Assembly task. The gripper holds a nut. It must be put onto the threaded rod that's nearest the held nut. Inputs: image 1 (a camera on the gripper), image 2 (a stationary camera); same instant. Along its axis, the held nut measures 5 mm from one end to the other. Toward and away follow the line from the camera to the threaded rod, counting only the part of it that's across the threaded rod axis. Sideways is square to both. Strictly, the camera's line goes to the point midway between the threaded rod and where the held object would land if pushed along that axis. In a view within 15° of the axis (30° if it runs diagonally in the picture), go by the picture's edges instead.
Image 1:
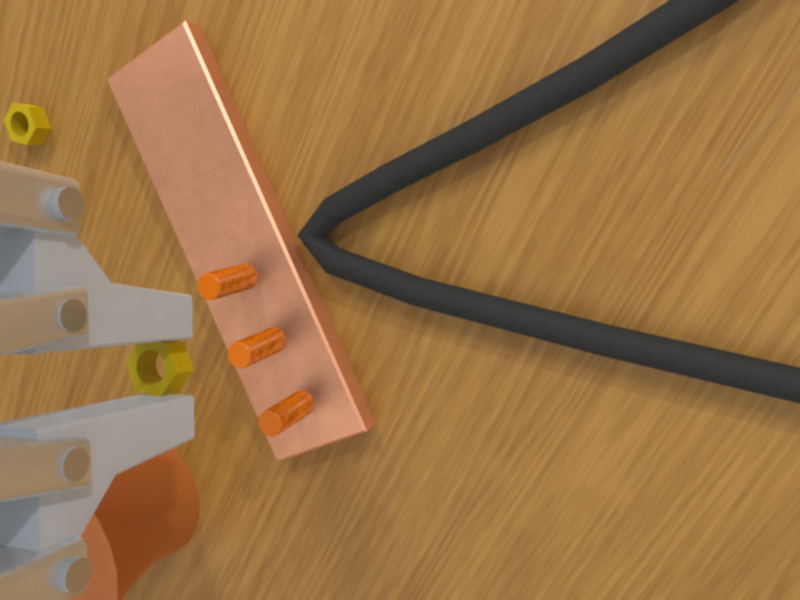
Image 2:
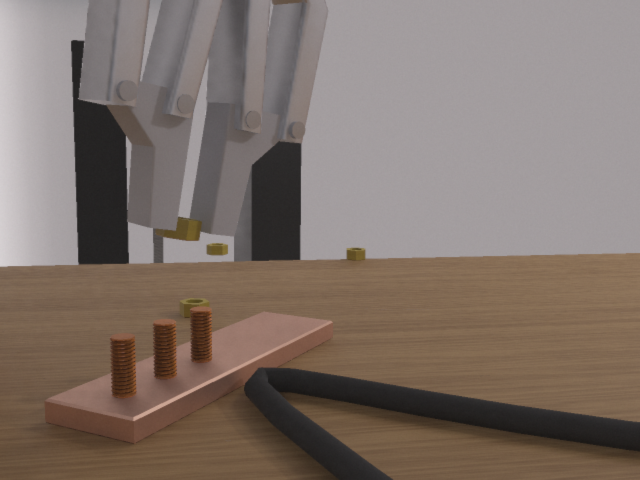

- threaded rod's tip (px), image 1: [238, 355]
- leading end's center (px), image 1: [169, 364]
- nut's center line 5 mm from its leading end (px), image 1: [151, 367]
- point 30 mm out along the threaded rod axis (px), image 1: [136, 400]
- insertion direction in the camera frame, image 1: [0.38, -0.19, 0.91]
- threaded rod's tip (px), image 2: [164, 321]
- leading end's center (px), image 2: [177, 237]
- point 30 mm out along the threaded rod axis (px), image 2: [162, 203]
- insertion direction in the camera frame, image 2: [-0.01, 0.99, 0.15]
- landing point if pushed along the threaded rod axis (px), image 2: [178, 319]
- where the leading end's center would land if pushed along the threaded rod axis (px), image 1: [237, 337]
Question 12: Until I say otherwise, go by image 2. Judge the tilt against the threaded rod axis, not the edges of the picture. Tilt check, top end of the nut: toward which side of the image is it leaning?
Right
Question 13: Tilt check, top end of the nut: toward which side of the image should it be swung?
Left
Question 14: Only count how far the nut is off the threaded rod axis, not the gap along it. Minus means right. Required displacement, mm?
3.5 mm
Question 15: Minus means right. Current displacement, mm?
-3.5 mm
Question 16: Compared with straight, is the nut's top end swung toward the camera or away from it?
The top end is swung away from the camera.
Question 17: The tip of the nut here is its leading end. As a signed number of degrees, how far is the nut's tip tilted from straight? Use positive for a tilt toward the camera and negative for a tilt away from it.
+3.7°
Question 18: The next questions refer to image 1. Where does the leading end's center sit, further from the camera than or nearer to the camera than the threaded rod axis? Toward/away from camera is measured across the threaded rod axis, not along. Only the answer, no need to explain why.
nearer
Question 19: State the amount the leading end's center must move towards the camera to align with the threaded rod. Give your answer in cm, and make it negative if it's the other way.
-0.16
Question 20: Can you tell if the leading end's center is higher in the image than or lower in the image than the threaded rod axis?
higher
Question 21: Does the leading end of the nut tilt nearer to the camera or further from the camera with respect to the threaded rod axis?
further
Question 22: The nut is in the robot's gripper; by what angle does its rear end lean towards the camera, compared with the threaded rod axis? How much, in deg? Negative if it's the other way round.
5.2
